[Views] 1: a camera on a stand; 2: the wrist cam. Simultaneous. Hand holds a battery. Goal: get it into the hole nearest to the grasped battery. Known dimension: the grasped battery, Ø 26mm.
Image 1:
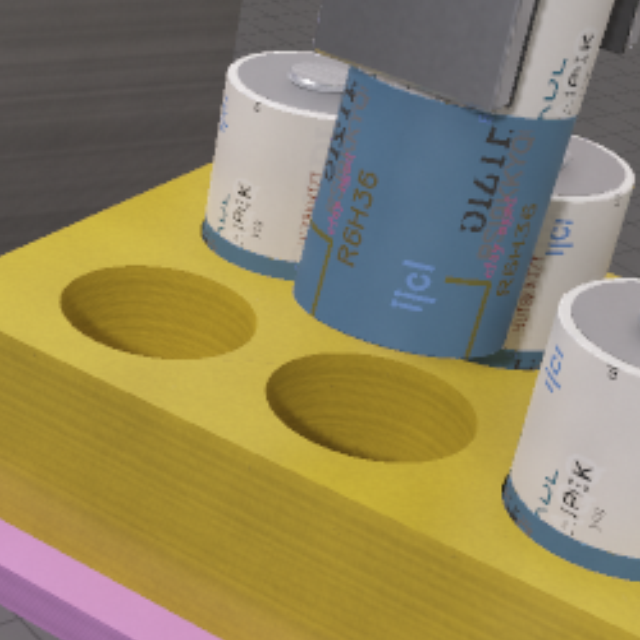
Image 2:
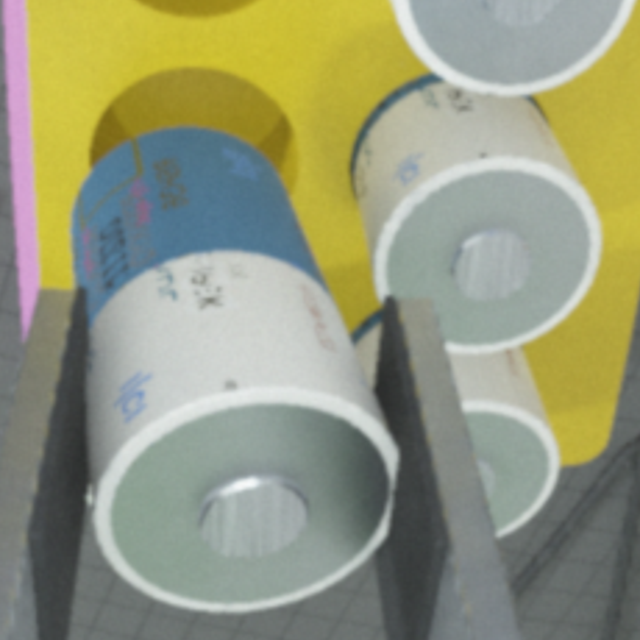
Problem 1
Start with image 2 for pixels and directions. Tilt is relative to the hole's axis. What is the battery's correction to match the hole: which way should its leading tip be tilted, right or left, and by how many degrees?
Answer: Right, 9 degrees
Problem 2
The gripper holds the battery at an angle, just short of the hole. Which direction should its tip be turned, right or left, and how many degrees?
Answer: Right, 9 degrees
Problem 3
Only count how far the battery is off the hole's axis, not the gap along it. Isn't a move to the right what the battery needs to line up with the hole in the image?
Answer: Yes
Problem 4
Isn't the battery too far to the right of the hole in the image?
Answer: No
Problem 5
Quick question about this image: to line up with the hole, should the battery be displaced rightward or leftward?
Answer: It should be displaced rightward.
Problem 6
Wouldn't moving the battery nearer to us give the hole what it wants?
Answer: Yes
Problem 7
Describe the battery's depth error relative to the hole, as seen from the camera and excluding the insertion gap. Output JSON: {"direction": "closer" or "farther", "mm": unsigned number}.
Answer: {"direction": "farther", "mm": 1.3}
